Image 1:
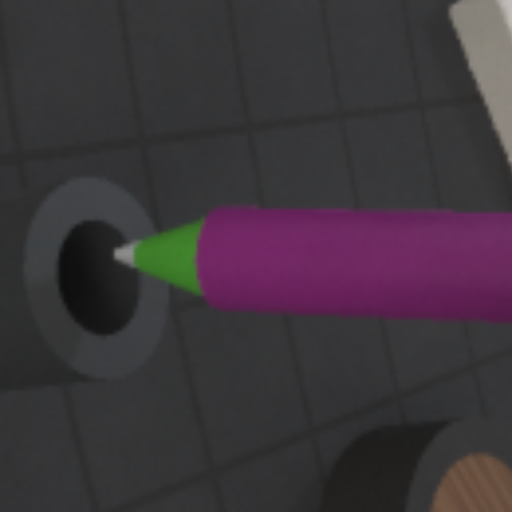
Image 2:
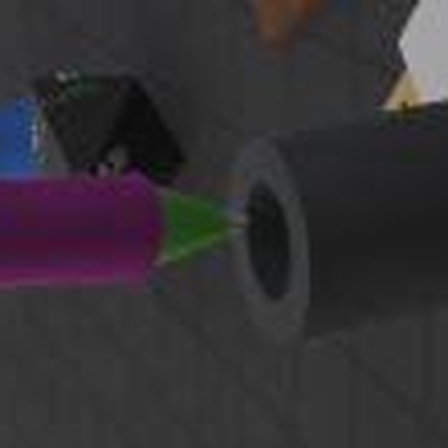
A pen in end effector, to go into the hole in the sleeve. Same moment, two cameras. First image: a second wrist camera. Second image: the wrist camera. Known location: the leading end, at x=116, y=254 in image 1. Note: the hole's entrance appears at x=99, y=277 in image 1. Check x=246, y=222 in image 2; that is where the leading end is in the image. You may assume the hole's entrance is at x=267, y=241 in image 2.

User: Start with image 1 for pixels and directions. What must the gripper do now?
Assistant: Tilt the pen's rear end 10° toward the top of the picture and 12° nearer to the camera, pivoting on its leading end. Move the pen 0.002 m toward the bottom of the picture and 0.001 m nearer to the camera. Then push it straight in.
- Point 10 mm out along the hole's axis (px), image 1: x=175, y=263
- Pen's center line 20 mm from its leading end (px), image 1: x=310, y=261
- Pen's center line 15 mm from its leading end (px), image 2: x=98, y=228
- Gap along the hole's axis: 0.001 m
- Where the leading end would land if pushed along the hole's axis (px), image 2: x=259, y=219
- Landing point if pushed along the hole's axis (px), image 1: x=107, y=256
